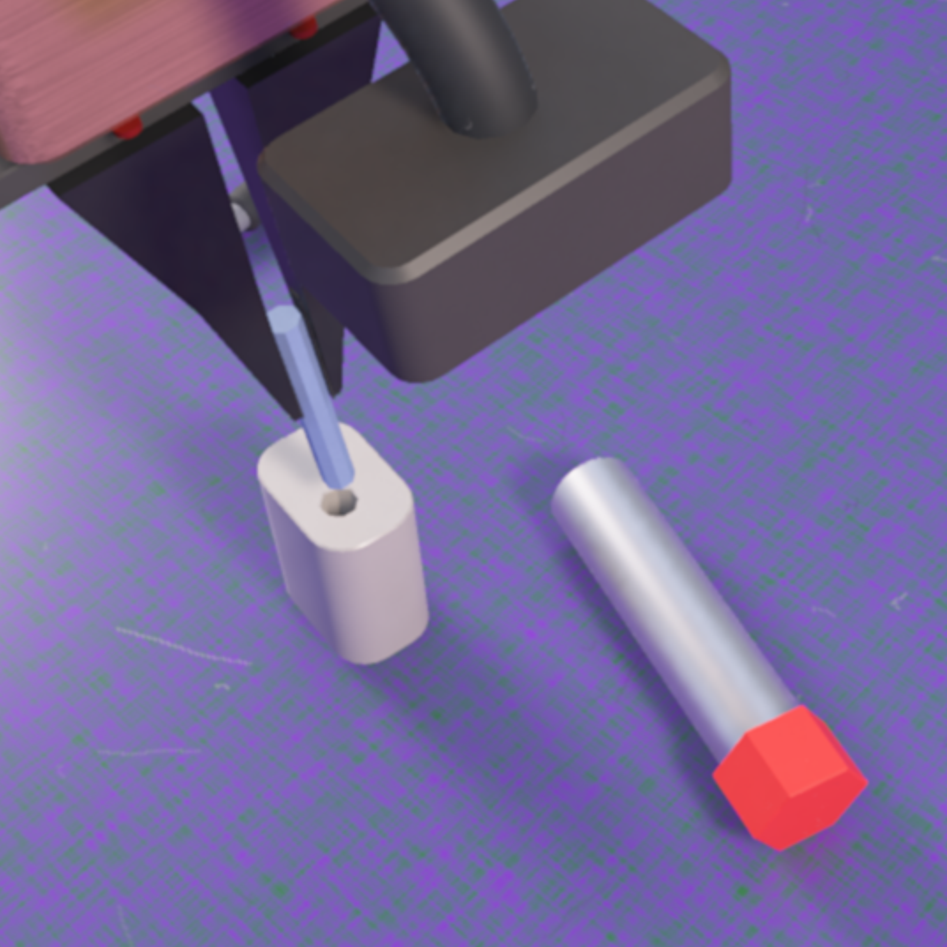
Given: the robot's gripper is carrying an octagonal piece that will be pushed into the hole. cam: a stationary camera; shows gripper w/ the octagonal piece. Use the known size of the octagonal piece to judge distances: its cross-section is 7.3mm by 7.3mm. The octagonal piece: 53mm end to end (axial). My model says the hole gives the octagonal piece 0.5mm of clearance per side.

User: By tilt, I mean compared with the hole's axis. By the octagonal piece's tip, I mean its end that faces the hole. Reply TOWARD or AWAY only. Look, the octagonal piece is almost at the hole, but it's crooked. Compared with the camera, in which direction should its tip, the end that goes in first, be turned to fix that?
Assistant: TOWARD
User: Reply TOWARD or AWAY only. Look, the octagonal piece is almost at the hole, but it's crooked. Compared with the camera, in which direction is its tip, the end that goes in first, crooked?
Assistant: AWAY
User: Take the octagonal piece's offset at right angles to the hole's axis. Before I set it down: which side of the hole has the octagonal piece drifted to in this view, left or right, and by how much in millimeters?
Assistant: Right, 1.0 millimeters
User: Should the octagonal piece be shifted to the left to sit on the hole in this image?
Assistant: Yes
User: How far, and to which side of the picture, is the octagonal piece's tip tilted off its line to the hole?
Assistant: 6° to the right
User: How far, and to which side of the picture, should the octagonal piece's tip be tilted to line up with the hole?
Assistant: 6° to the left
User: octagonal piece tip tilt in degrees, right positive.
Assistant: 6
